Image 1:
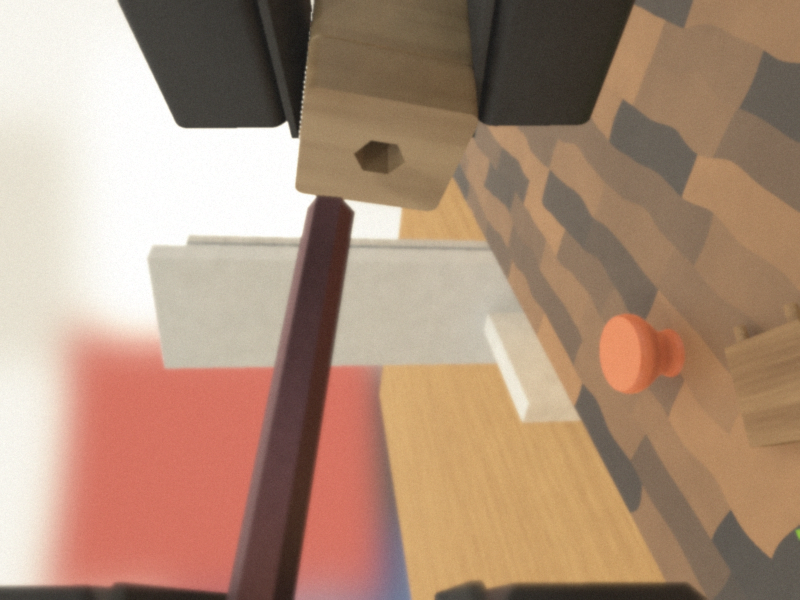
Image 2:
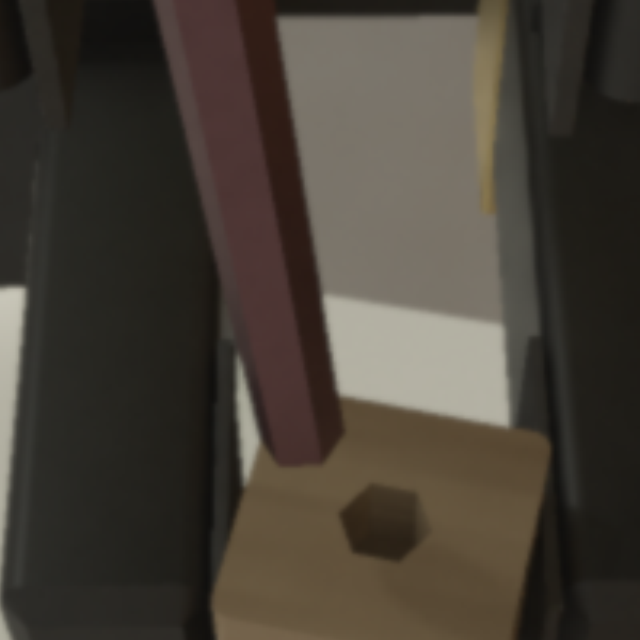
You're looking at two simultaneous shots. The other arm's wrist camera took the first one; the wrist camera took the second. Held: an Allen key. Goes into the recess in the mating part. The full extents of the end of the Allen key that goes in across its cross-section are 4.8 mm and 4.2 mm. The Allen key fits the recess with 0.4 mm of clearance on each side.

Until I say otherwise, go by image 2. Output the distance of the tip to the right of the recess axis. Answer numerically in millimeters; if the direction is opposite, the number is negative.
-4.7

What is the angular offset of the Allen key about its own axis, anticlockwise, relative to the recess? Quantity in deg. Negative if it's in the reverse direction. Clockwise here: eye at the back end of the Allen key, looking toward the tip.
12

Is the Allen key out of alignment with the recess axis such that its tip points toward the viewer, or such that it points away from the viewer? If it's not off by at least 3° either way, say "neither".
neither

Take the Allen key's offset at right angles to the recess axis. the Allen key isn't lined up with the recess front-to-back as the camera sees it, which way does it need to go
forward, toward the camera

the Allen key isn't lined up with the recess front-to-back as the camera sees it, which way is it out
back, away from the camera

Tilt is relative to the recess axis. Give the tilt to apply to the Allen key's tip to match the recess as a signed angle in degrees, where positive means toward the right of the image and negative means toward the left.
-5°
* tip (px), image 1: (331, 207)
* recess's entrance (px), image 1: (379, 157)
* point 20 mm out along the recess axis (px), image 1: (376, 327)
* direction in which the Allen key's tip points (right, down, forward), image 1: [0.09, -0.88, 0.47]
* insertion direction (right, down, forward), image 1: [0.00, -0.89, 0.46]
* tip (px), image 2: (302, 437)
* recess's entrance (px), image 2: (385, 522)
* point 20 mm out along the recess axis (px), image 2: (391, 312)
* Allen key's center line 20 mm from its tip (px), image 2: (252, 189)
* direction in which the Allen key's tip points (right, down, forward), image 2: [0.09, 0.47, 0.88]
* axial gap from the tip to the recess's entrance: 7.3 mm
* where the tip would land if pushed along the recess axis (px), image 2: (305, 506)
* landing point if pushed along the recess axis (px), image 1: (335, 150)

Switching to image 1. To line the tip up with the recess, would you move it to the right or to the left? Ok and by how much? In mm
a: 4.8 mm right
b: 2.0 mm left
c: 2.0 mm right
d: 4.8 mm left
a

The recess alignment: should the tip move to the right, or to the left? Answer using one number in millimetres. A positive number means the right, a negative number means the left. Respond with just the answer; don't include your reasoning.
4.8
